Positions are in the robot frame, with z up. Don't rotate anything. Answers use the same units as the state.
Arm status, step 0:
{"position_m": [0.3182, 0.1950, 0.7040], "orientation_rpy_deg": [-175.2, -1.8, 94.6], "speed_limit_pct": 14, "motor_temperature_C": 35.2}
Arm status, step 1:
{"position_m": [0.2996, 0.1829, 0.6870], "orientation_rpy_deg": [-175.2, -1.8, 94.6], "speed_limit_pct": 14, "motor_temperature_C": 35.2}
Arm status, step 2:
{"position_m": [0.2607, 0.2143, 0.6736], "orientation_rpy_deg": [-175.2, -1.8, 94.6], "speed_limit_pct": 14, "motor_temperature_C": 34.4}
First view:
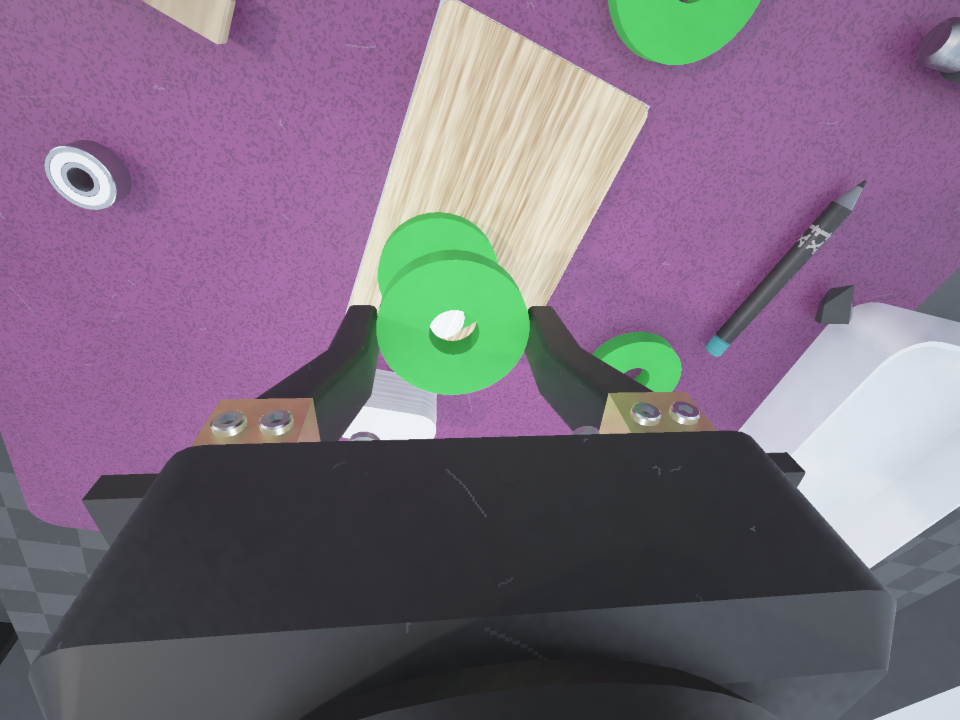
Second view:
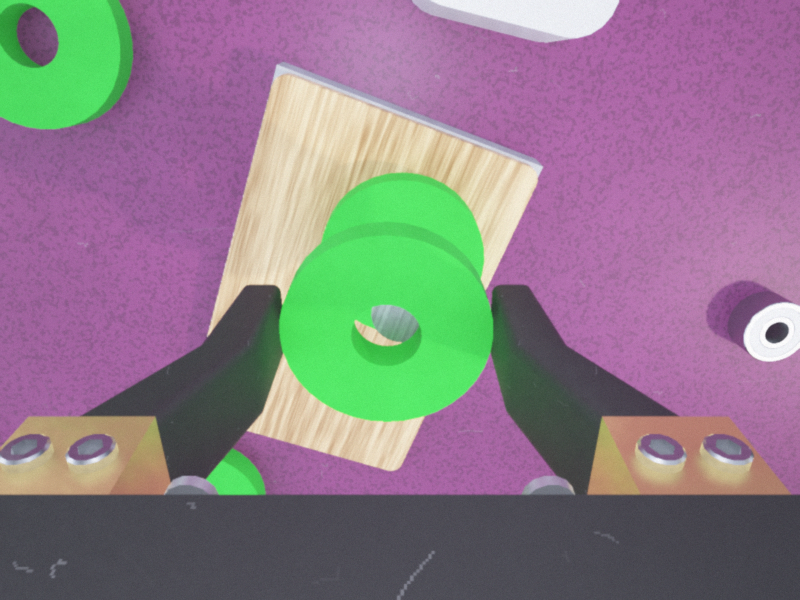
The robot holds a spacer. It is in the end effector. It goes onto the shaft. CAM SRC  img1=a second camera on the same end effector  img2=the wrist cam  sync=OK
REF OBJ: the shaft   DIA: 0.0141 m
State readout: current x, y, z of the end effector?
[0.2607, 0.2143, 0.6736]
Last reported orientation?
[-175.2, -1.8, 94.6]
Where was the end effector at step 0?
[0.3182, 0.1950, 0.7040]
